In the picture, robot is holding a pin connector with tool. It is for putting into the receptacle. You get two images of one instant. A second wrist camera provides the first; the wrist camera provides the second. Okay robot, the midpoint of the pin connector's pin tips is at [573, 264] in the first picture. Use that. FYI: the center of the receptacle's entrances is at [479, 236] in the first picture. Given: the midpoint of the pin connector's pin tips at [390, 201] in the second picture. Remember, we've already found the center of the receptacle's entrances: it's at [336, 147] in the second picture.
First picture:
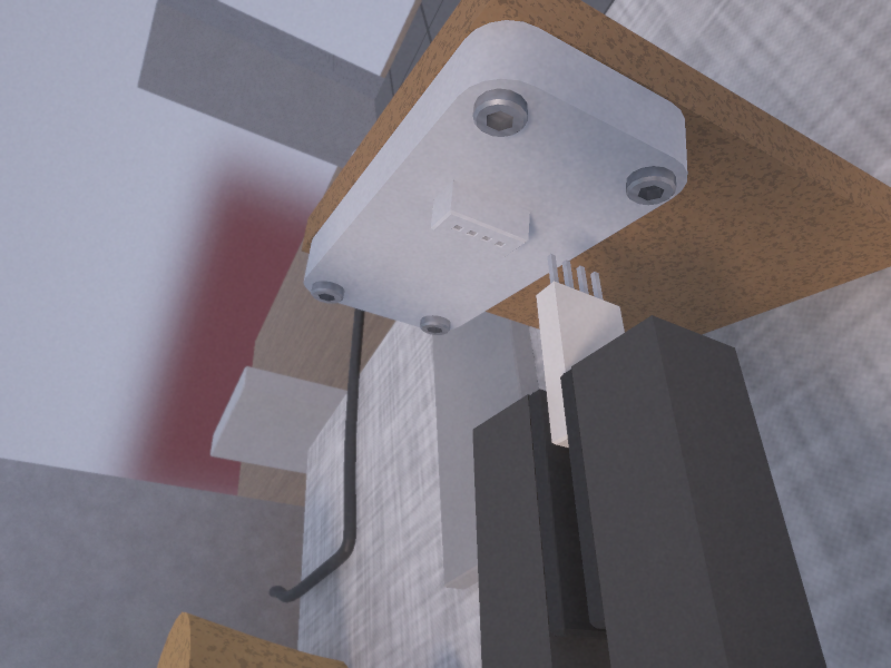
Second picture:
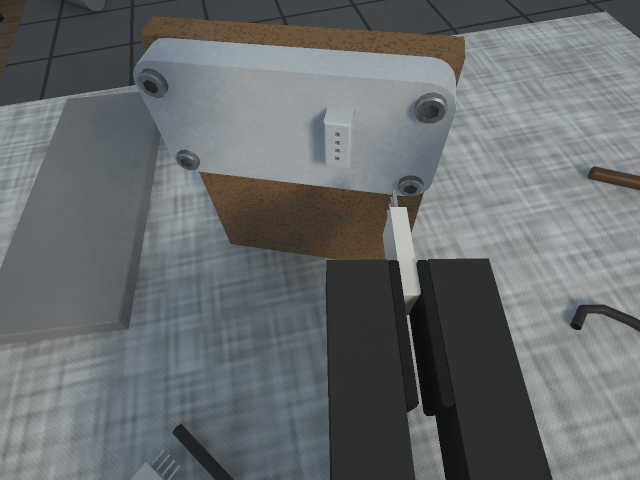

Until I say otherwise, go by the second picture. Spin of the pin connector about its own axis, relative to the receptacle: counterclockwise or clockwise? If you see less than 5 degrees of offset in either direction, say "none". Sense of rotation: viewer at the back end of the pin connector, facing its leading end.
none

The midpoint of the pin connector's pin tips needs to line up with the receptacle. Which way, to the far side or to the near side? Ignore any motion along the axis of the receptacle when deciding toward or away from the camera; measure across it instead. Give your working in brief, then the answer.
The second picture: leading end at [390, 201], receptacle at [336, 147]
The first picture: leading end at [573, 264], receptacle at [479, 236]
Let g be the gap along the axis, d the offset away from the second picture's camera, and s the offset to the right in the second picture
s ≈ 14.7 mm
In the second picture it looks 9.3 mm out along the axis: 0.69 g + 0.71 d - 0.08 s = 9.3
In the first picture it looks 13.0 mm across the axis (right is positive): 0.85 d + 0.52 s = 13.0
Solving: g = 8.7 mm, d = 6.3 mm
Final answer: near side

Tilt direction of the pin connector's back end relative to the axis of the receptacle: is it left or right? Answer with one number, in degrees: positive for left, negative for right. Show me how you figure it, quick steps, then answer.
Leading end at [390, 201]
20 mm back along its center line: [401, 277]
If it were straight, that would be at [382, 275]
The difference has a component of 19.2 px right
At about 4.85 px/mm, that's 19.2 / 4.85 = 4.0 mm
Its back end leans asin(4.0 / 20) = 12° that way, so its leading end points left
Final answer: -12

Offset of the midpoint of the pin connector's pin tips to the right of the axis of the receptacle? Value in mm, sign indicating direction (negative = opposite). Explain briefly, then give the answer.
Leading end at [390, 201], receptacle at [336, 147]
Gap along the axis ≈ 8.8 mm
Pushed straight in, it lands at [393, 173]
Its miss has a component of 60.5 px right
Scale that way ≈ 4.11 px/mm
Offset = 60.5 / 4.11 = 14.7 mm
Final answer: 14.7

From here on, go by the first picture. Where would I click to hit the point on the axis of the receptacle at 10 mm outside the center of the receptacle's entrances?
[474, 294]

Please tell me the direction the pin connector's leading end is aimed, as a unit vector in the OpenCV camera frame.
[-0.01, -0.85, 0.53]

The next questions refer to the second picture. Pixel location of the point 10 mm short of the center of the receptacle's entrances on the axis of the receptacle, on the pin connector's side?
[329, 178]

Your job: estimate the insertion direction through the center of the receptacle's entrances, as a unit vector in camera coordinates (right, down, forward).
[0.18, -0.83, 0.53]

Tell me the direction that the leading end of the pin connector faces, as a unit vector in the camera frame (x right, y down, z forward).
[-0.01, -0.85, 0.53]

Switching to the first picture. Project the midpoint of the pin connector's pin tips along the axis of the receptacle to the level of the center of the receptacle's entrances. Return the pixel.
[574, 209]

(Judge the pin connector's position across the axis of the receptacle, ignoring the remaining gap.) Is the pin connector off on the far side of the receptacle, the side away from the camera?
No
